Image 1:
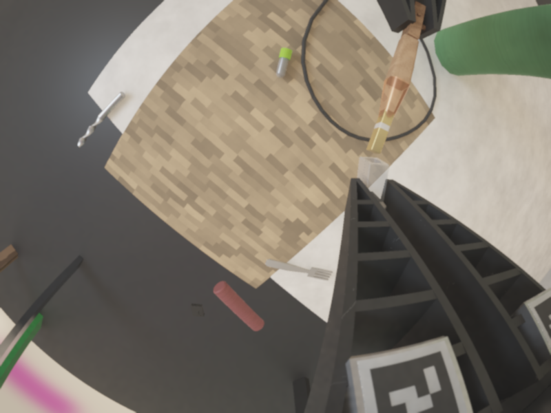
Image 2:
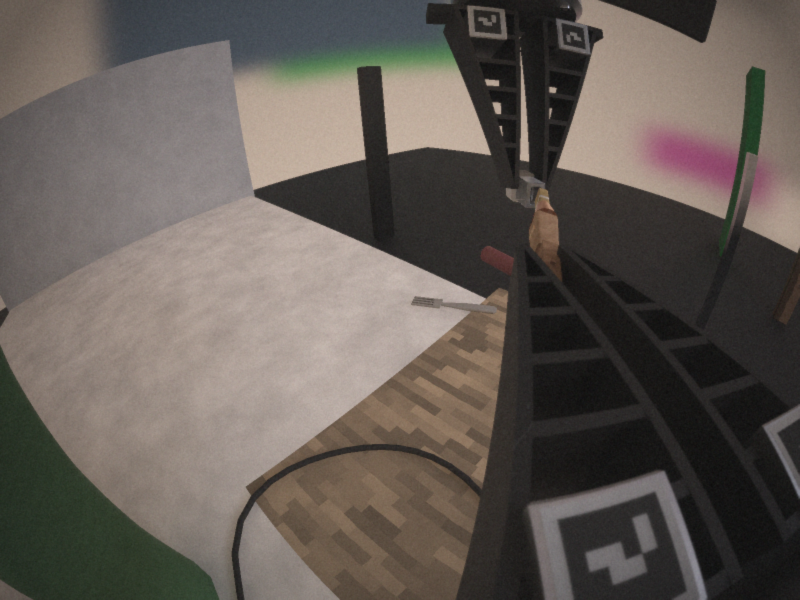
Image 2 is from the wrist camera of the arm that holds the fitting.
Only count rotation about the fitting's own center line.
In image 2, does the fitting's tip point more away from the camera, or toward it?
Away
